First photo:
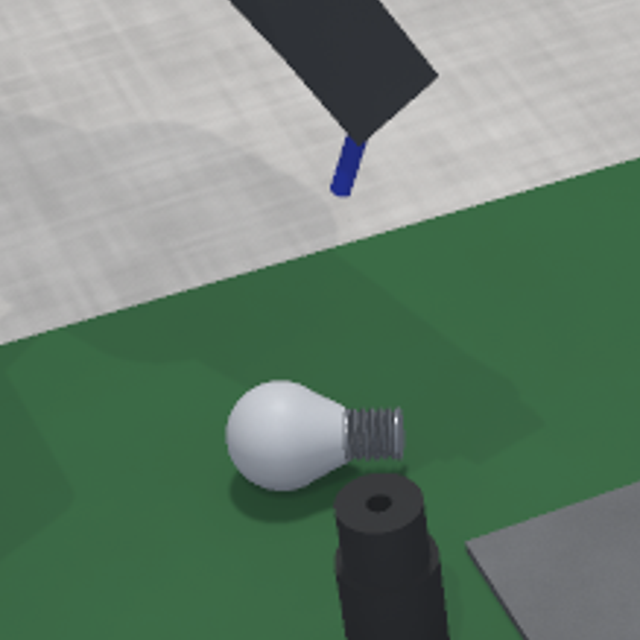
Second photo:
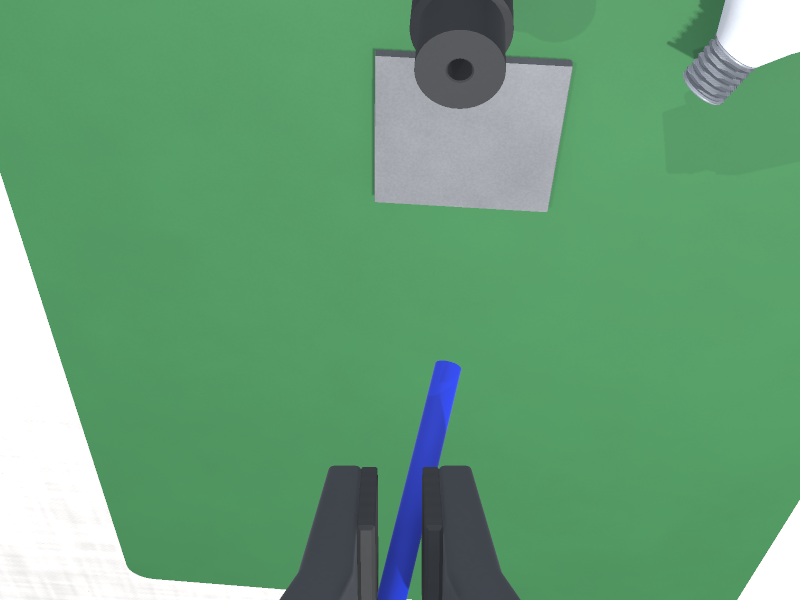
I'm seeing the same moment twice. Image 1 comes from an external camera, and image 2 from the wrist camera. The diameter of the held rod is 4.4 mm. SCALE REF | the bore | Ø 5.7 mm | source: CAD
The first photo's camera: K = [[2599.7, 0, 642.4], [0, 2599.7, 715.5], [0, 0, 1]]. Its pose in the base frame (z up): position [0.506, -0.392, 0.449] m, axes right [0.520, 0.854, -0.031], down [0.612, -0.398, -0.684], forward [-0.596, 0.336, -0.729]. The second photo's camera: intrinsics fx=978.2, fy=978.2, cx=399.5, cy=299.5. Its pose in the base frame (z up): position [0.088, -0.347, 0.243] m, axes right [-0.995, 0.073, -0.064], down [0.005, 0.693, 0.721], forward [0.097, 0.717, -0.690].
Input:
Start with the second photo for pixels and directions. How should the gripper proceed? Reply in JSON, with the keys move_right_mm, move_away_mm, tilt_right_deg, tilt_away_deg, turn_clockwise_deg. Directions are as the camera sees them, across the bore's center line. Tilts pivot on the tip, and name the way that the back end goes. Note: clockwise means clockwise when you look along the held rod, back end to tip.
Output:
{"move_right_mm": 0.1, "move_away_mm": -1.2, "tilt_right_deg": 11, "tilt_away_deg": -18, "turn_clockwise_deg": 0}
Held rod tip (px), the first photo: (340, 190)
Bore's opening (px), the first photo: (378, 502)
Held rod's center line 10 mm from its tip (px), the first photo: (352, 151)
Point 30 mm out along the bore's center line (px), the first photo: (364, 400)
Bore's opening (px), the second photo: (459, 70)
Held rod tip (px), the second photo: (448, 366)
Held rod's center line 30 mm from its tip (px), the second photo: (404, 546)
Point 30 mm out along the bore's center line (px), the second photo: (456, 154)
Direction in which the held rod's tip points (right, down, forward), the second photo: [0.24, -0.88, 0.42]
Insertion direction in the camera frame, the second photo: [0.06, -0.72, 0.69]
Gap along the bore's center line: 84 mm
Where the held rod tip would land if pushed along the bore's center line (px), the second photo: (459, 75)
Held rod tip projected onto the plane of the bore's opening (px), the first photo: (383, 501)

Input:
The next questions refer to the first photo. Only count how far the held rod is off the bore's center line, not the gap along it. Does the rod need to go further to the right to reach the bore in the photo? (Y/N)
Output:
N

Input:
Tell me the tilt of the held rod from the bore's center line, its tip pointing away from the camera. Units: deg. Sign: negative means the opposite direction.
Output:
5

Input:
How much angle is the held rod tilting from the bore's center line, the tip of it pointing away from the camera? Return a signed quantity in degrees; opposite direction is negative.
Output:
5
